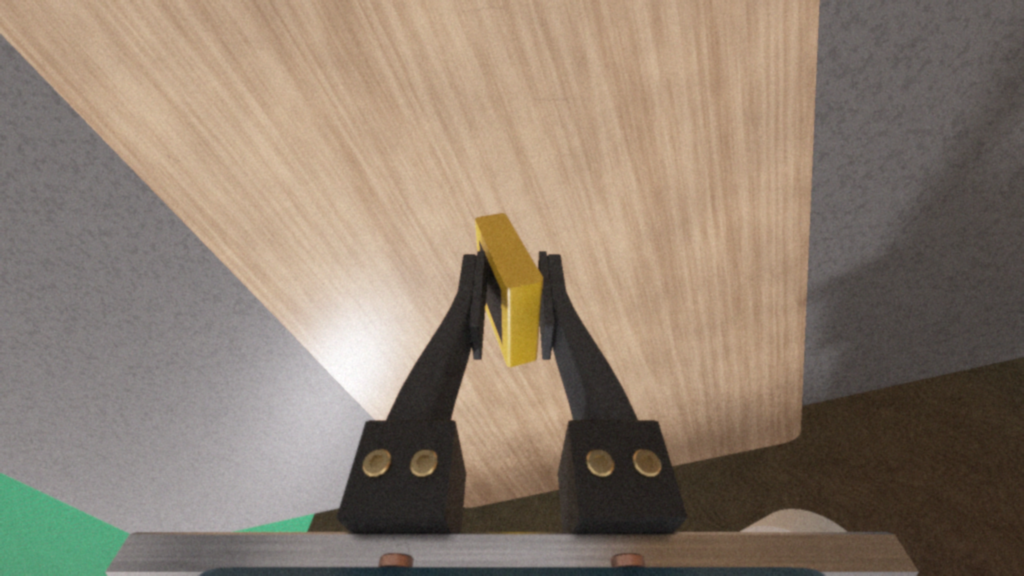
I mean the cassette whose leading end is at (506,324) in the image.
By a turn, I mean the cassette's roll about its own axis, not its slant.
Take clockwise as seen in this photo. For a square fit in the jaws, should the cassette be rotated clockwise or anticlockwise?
Clockwise
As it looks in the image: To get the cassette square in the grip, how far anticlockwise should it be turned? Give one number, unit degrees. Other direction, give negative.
-18
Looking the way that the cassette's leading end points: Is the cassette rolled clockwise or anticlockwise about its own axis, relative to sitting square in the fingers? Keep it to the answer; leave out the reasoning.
Anticlockwise
